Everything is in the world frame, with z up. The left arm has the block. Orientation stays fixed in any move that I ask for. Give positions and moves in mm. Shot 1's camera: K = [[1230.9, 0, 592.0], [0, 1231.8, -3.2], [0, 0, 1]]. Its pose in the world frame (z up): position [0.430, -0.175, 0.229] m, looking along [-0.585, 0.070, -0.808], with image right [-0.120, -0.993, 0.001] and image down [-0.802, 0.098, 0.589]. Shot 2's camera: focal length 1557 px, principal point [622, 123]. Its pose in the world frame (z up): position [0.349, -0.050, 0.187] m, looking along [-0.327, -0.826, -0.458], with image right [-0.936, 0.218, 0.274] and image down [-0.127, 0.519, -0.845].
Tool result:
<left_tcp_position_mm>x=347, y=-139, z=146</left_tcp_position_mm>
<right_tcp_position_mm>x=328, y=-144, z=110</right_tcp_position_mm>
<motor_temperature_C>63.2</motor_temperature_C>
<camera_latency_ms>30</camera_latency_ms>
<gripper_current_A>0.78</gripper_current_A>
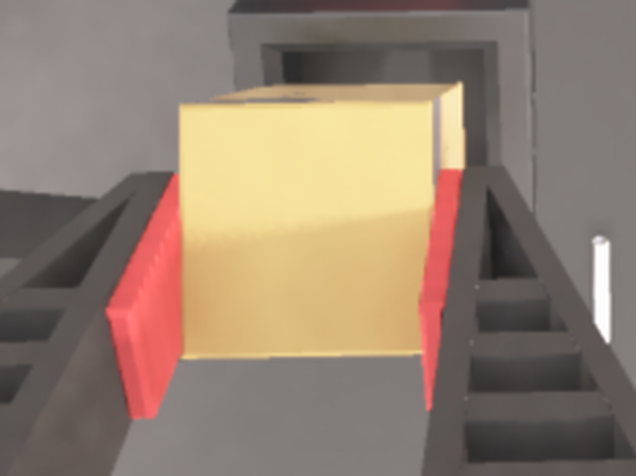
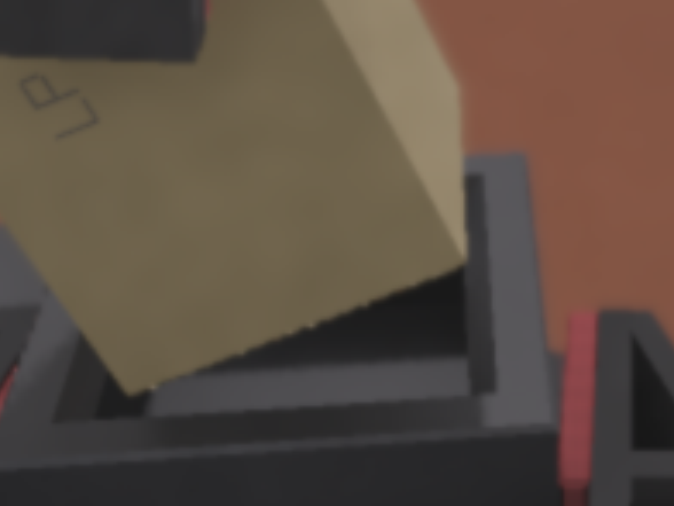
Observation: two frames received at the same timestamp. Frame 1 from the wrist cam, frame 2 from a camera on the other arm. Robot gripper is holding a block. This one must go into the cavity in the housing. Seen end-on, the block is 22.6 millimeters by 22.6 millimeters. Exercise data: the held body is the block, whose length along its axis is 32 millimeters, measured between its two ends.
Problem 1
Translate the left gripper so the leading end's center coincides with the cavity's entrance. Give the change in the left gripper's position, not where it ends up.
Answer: x=0, y=-2, z=-6
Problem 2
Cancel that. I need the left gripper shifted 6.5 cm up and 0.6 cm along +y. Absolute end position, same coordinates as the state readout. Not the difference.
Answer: x=347, y=-133, z=211
